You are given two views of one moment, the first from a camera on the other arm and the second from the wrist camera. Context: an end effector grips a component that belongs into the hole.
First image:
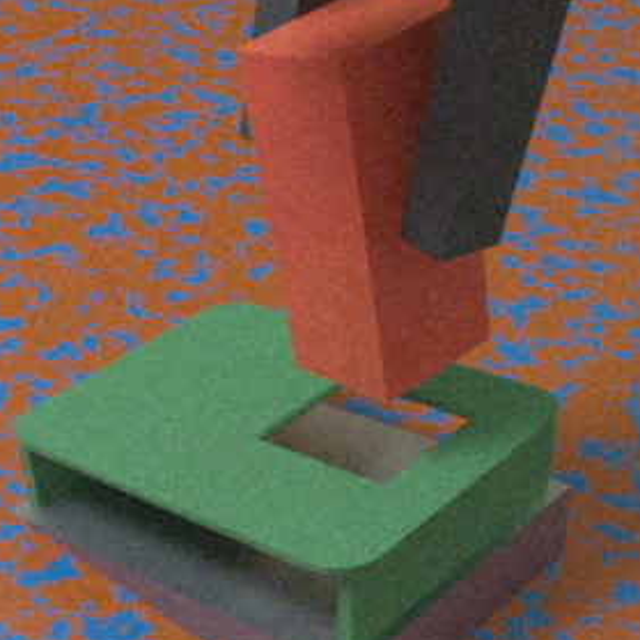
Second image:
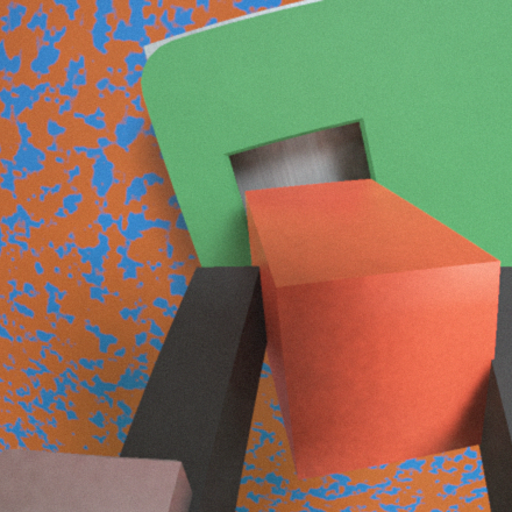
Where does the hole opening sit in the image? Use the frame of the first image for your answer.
(365, 425)
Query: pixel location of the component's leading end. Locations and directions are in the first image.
(390, 352)
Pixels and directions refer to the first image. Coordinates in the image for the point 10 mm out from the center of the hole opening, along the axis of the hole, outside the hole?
(365, 377)
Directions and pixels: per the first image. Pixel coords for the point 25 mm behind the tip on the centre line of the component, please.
(373, 221)
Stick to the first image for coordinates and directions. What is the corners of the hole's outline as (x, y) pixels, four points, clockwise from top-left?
(258, 436), (350, 375), (472, 413), (381, 481)
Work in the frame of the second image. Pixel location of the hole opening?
(309, 199)
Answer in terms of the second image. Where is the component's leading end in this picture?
(312, 245)
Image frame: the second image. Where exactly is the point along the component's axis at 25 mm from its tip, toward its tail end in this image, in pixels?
(338, 286)
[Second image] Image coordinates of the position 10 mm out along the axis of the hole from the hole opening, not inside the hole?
(314, 215)
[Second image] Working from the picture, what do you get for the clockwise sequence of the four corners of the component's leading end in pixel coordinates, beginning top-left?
(244, 191), (370, 179), (374, 295), (257, 310)
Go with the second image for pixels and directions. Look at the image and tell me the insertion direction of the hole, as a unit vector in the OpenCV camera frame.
[-0.18, -0.53, 0.83]
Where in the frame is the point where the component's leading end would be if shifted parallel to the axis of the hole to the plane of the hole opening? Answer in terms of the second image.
(307, 222)
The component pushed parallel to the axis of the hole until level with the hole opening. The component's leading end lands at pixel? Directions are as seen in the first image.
(388, 416)
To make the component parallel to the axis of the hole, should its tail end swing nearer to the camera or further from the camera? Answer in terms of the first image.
further
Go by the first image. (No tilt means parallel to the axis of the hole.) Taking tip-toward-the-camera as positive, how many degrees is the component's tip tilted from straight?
-2 degrees
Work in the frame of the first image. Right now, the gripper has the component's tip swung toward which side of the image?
Right
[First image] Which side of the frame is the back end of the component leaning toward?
Left
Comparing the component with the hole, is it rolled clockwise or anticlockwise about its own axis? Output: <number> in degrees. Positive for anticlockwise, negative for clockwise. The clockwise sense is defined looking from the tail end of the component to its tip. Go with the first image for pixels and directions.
-11
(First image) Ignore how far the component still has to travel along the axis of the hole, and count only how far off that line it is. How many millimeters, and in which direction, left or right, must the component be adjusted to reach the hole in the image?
4.5 mm, left
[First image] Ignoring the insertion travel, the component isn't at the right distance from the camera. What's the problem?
It's too far from the camera.
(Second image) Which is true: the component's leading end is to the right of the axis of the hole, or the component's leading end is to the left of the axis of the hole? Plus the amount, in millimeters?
1.9 mm left
